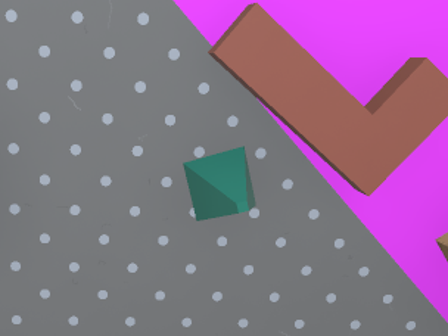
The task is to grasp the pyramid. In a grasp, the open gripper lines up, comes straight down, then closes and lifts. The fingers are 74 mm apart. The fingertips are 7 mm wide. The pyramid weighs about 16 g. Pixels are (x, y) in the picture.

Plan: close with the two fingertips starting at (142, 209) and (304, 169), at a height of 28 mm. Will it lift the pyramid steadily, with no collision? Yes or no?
Yes
